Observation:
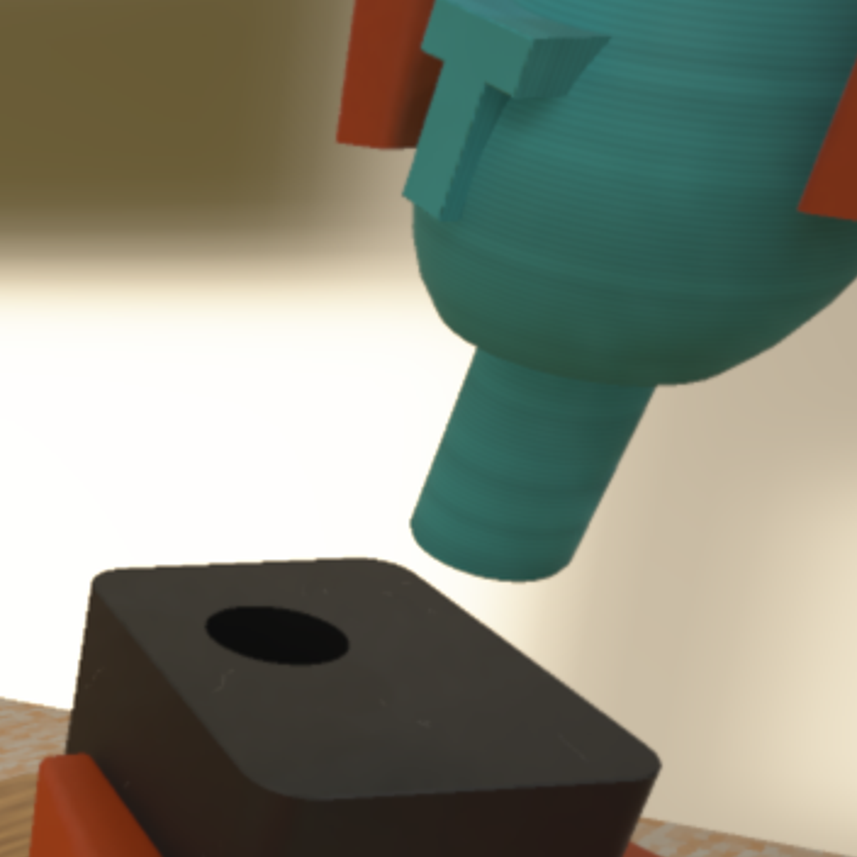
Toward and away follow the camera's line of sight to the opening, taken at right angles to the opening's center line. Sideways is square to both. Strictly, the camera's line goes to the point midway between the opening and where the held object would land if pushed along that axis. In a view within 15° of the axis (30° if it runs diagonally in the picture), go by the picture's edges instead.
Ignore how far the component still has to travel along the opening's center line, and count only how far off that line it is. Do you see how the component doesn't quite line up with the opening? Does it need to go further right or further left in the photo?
It needs to go further left.

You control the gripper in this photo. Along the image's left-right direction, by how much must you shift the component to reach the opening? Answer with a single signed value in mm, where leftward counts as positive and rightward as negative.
+12.4 mm

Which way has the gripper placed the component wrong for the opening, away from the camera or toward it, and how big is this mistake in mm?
Toward the camera, 5.7 mm.

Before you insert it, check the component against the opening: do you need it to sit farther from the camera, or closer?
Farther

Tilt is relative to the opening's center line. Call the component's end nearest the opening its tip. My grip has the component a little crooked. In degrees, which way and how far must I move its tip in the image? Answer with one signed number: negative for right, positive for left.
-5°

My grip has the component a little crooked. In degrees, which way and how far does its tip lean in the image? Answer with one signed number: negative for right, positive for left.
5°

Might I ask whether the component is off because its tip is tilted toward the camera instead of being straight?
No
